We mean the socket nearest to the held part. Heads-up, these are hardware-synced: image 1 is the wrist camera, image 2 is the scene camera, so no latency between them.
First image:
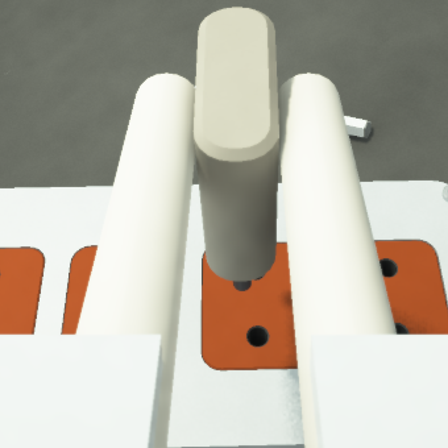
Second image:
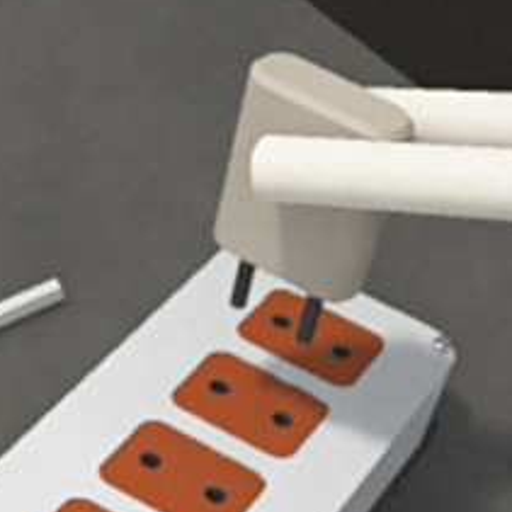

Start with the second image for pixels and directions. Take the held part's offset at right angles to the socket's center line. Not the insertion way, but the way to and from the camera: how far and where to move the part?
3.8 mm farther from the camera

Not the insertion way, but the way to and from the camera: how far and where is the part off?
3.8 mm too close to the camera

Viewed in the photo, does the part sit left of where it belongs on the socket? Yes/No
Yes

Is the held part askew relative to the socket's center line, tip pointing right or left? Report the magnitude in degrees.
right, 0.4°

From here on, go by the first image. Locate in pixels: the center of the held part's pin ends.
(242, 247)

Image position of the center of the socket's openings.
(256, 302)

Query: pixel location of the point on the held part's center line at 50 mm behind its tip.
(237, 115)

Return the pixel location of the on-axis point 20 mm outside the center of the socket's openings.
(257, 264)

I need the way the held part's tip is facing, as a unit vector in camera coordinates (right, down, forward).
[0.02, 0.67, 0.74]

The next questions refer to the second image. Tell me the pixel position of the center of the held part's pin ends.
(270, 322)

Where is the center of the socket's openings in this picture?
(250, 402)

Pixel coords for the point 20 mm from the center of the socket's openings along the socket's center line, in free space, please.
(268, 342)

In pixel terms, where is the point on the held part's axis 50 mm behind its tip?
(319, 142)

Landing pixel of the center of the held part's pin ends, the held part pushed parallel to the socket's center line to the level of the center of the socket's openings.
(244, 410)

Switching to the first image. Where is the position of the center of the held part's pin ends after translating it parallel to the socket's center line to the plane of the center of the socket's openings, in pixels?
(242, 303)
